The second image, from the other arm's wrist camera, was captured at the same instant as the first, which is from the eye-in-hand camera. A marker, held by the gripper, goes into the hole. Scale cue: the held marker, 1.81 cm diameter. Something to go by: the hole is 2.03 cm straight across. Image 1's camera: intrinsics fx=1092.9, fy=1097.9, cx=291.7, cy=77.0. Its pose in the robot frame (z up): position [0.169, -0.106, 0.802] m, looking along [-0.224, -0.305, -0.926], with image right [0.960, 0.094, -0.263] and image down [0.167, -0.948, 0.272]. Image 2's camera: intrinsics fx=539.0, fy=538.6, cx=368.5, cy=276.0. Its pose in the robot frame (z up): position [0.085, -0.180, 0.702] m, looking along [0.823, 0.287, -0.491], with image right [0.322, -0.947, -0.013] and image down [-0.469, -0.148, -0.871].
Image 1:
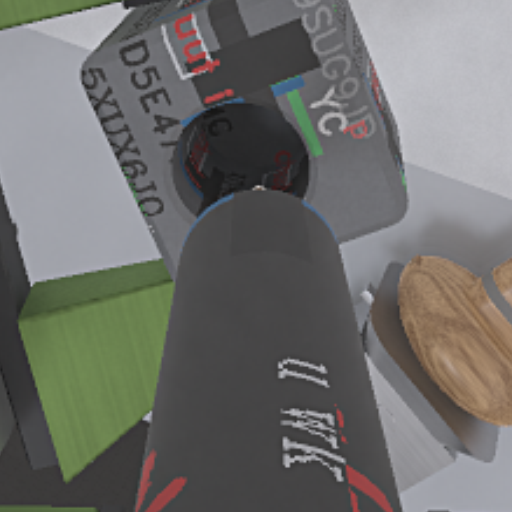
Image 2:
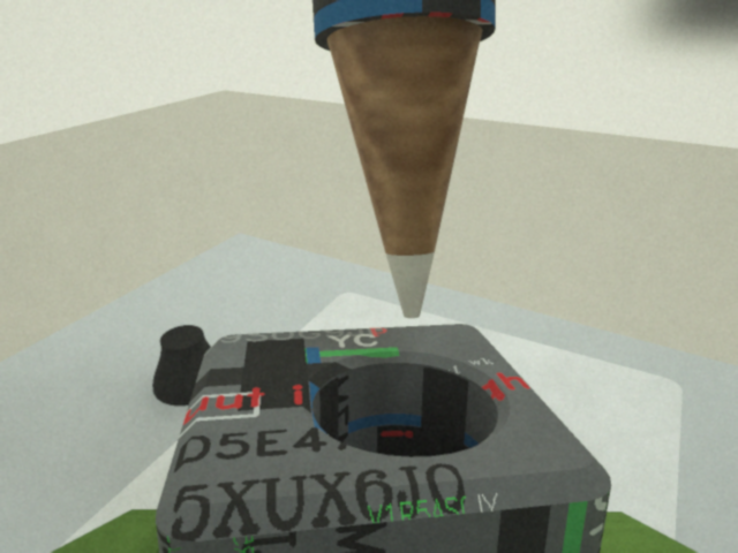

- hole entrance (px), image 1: (239, 172)
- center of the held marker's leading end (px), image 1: (258, 192)
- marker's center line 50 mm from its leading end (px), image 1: (263, 347)
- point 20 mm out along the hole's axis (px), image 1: (224, 226)
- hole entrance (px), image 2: (404, 394)
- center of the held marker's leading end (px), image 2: (411, 316)
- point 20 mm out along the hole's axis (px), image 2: (411, 214)
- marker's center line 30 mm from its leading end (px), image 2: (403, 29)
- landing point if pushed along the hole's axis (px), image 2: (409, 380)
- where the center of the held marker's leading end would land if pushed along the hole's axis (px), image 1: (262, 172)

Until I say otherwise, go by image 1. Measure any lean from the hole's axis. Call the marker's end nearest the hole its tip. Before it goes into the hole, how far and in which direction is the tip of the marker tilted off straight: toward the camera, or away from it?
6° away from the camera

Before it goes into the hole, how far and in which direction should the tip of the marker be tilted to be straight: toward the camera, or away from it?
6° toward the camera

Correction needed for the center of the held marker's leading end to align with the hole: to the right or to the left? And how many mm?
left, 3.2 mm

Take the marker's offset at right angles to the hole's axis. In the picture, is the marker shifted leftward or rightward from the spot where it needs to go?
It's shifted rightward.

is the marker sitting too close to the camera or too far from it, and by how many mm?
too close to the camera, 0.8 mm

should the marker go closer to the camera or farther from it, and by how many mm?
farther from the camera, 0.8 mm

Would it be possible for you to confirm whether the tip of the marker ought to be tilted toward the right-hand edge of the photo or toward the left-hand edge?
It ought to be tilted toward the right-hand edge.

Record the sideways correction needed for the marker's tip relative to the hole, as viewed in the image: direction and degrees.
Right, 4°

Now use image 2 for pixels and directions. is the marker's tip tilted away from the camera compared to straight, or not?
no
